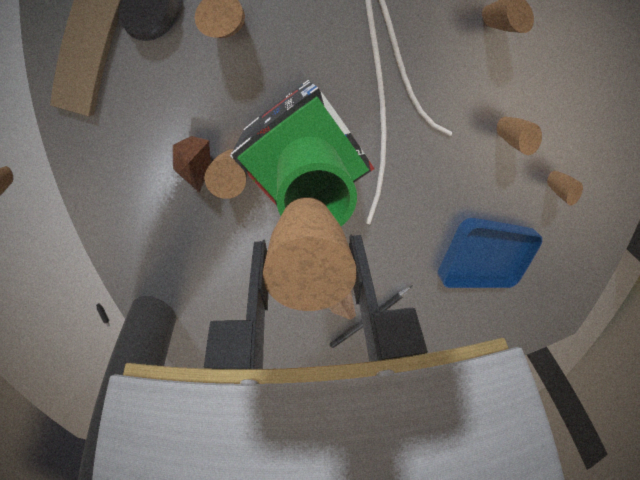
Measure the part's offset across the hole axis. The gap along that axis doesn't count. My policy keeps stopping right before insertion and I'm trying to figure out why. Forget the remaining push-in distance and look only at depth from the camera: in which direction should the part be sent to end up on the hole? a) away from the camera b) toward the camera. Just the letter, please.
b
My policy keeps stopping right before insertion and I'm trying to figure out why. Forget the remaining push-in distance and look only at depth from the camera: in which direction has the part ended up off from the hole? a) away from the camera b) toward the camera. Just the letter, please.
a
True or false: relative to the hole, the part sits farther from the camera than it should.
True
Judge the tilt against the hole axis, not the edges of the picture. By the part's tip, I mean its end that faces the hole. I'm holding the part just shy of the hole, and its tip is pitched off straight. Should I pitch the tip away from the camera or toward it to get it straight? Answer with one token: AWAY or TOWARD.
TOWARD
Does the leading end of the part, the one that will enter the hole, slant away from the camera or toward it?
away
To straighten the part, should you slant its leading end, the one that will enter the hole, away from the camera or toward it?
toward
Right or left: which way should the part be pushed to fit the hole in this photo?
It should be pushed to the right.
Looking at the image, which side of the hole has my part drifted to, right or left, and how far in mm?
Left, 7 mm
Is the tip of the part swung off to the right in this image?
Yes.
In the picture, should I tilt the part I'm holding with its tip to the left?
Yes
